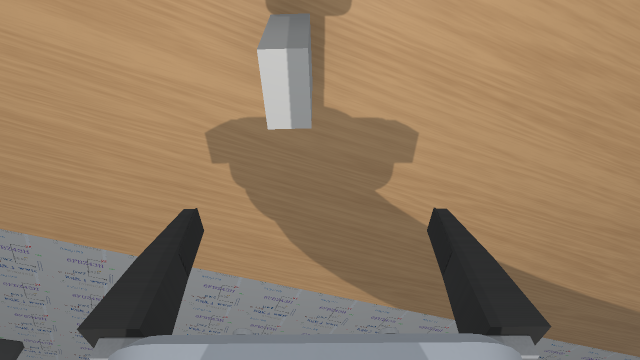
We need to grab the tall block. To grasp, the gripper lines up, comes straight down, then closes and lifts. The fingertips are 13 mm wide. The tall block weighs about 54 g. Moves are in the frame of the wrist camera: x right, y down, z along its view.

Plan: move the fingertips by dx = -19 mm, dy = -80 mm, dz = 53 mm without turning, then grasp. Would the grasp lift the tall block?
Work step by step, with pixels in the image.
Open fingertips: [199, 60] and [363, 61]
Their height above the table: 34 mm
Way in: clear.
The fingers overlap it by 27 mm from their tips.
Width at the pads: 22 mm
Once gripped, the pads press on it head-on.
Weight: about 54 g
Center of mass: [289, 68], 6 mm horizontally from the middle of where it's gripped
The pads can hold that.
Answer: Yes

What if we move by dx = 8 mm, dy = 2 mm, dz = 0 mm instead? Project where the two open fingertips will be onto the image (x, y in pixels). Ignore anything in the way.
[221, 224] and [449, 224]

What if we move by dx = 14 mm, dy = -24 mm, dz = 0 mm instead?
[236, 157] and [465, 157]
